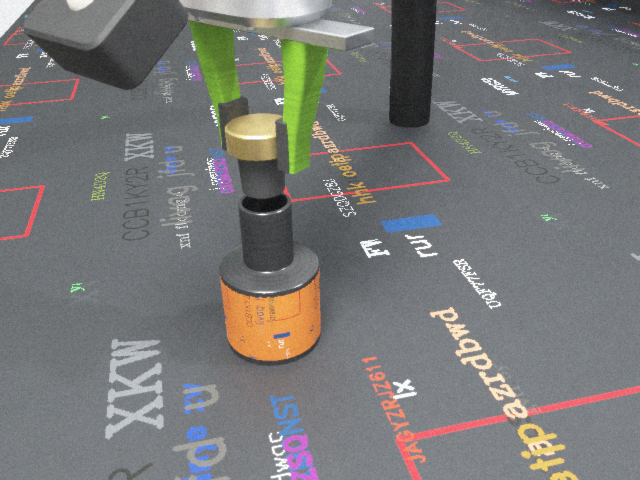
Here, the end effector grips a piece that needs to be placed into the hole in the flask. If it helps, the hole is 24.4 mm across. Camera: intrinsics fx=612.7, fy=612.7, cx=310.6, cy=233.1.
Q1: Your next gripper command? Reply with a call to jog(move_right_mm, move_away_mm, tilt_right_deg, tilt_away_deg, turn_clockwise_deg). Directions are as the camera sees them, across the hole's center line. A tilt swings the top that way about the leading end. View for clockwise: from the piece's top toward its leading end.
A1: jog(0.1, 0.1, 0, 0, 0)

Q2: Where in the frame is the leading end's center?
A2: (263, 188)

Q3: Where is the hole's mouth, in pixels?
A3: (264, 201)

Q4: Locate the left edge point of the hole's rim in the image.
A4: (241, 203)

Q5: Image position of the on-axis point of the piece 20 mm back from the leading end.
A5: (261, 153)

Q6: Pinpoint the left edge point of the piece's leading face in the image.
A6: (242, 190)

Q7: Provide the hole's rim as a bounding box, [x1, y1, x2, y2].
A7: [241, 191, 287, 212]

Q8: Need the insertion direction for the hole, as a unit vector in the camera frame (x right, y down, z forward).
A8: [0.03, 0.86, 0.50]

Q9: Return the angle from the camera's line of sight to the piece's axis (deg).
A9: 64

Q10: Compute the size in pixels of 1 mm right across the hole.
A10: 1.9

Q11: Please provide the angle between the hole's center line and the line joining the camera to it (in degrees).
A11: 63

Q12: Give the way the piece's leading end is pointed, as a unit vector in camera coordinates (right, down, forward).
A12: [0.03, 0.86, 0.51]

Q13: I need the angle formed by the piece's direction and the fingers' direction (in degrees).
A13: 0

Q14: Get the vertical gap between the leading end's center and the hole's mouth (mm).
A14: 7.6

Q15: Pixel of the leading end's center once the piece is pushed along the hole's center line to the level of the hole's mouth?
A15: (264, 201)

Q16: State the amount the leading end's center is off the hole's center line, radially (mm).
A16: 0.1
